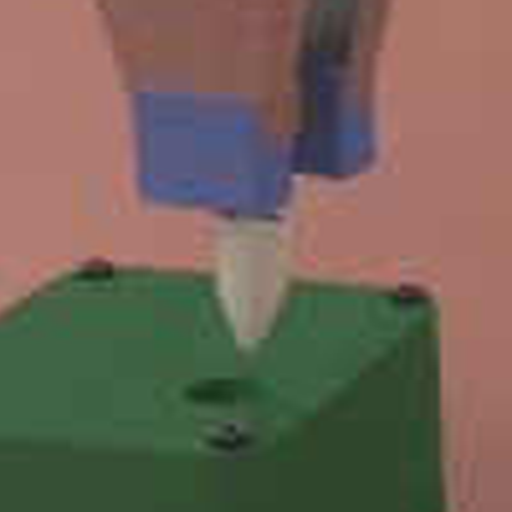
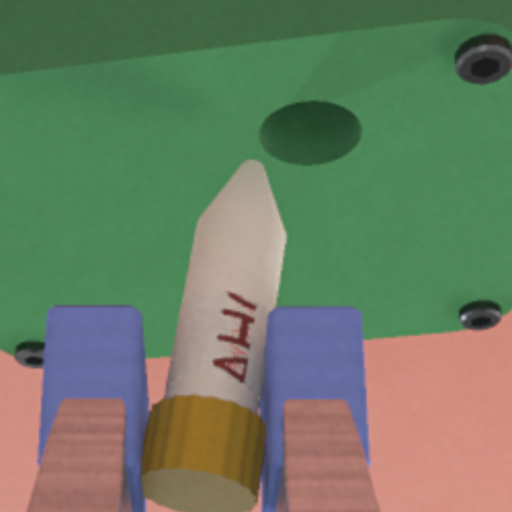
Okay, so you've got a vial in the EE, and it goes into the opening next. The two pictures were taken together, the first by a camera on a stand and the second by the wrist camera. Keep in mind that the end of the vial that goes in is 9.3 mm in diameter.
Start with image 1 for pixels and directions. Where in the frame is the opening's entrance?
(224, 391)

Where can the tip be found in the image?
(249, 348)

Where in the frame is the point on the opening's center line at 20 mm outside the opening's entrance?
(216, 250)

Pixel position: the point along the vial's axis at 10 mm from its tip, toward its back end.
(252, 276)

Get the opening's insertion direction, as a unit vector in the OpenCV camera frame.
[0.01, 0.96, 0.29]

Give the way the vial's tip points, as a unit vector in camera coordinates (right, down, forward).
[-0.06, 0.99, 0.16]

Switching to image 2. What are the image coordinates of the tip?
(252, 166)

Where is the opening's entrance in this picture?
(310, 134)

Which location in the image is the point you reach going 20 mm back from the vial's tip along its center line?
(224, 330)

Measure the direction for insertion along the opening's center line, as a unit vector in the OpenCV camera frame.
[0.00, -0.91, 0.41]

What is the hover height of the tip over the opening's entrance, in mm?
4

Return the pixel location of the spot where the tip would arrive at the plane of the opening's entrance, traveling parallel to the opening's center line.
(252, 133)

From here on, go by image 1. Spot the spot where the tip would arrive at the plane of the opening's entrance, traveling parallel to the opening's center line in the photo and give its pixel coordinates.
(251, 377)

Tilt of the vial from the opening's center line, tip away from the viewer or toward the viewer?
toward

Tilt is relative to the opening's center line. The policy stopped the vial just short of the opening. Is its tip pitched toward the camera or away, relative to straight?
Its tip is pitched toward the camera.

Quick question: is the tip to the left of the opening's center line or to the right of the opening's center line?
right

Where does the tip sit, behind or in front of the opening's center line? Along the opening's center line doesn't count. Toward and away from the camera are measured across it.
behind

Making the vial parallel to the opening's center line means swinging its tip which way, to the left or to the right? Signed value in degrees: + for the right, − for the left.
5

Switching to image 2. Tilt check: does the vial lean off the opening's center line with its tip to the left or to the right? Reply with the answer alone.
right
